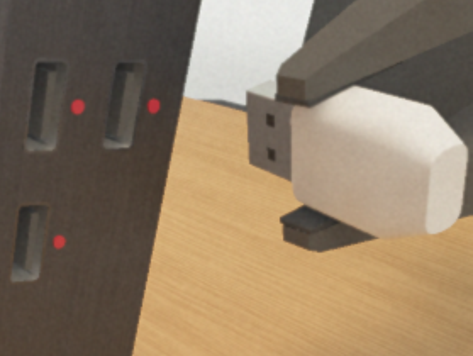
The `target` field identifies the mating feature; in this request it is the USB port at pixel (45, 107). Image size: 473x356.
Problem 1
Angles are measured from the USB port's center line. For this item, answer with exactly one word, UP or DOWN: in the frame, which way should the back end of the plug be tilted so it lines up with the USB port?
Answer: UP
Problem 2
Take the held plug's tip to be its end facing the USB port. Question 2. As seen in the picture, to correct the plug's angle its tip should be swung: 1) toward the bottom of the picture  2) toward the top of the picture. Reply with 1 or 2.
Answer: 1
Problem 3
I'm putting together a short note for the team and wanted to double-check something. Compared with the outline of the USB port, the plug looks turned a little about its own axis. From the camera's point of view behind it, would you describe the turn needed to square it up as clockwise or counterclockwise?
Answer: Clockwise
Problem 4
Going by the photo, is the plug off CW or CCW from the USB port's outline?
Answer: It's off 21° CCW.
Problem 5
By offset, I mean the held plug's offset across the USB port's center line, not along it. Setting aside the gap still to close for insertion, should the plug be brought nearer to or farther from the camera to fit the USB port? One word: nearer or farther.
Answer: nearer
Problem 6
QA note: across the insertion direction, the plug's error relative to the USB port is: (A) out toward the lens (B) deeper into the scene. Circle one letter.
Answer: B
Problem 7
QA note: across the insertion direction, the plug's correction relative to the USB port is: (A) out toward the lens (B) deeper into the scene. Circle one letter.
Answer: A
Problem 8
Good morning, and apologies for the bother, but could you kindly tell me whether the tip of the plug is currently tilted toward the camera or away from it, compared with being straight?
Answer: Away
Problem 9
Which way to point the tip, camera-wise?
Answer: Toward the camera.
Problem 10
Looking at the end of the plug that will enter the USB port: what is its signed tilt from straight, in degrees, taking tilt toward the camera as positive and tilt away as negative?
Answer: -2°
